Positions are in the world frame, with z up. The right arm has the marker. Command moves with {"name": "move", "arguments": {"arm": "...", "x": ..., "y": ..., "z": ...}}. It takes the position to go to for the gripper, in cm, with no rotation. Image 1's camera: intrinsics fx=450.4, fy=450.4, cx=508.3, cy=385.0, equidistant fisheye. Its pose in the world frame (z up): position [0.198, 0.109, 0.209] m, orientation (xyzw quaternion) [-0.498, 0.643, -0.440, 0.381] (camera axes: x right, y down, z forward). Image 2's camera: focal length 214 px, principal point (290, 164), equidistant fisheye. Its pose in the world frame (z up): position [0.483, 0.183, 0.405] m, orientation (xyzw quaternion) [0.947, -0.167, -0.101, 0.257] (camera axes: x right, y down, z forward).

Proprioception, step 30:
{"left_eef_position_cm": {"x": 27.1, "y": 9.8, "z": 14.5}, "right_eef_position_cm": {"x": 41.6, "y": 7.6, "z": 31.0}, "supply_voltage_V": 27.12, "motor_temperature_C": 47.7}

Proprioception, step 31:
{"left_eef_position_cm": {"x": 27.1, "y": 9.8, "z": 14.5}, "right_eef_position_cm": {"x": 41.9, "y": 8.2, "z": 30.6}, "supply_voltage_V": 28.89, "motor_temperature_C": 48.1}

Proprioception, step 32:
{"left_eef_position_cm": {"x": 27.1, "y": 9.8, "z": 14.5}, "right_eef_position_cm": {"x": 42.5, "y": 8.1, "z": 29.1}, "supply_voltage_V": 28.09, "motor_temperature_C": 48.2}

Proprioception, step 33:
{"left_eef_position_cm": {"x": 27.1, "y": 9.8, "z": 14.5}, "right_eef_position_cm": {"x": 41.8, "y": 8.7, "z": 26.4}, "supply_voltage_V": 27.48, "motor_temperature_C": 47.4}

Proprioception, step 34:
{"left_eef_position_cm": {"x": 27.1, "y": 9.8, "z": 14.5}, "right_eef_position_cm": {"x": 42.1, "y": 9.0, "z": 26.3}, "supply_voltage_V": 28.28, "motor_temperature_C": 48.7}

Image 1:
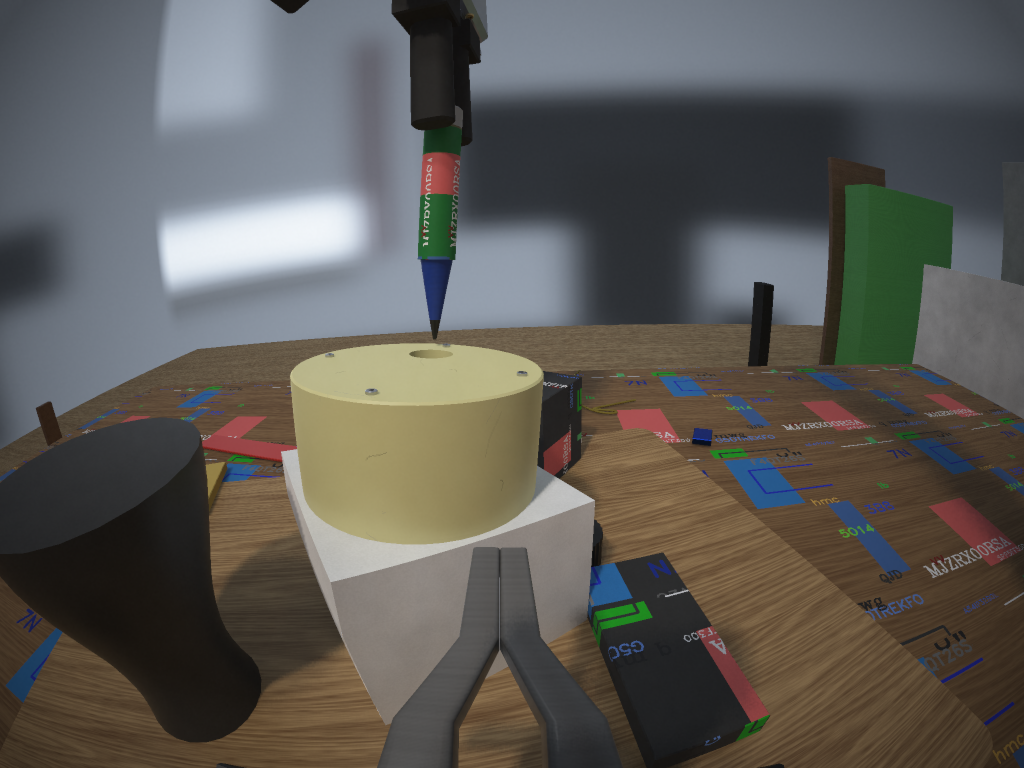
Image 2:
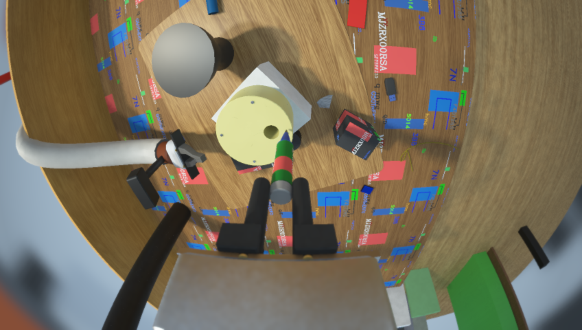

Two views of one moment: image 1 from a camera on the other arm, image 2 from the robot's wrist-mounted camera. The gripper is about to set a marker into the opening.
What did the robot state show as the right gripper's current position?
{"x": 42.1, "y": 9.0, "z": 26.3}
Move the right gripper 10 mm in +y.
{"name": "move", "arguments": {"arm": "right", "x": 42.1, "y": 10.0, "z": 26.3}}
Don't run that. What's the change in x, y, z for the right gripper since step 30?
{"x": 0.5, "y": 1.4, "z": -4.7}
